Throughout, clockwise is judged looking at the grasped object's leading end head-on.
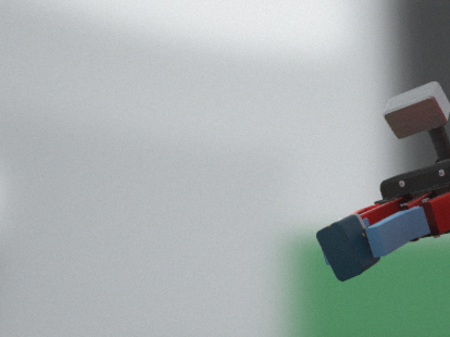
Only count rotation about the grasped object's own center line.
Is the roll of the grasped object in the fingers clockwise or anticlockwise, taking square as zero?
anticlockwise
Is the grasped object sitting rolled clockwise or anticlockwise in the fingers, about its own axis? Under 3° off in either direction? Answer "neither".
anticlockwise
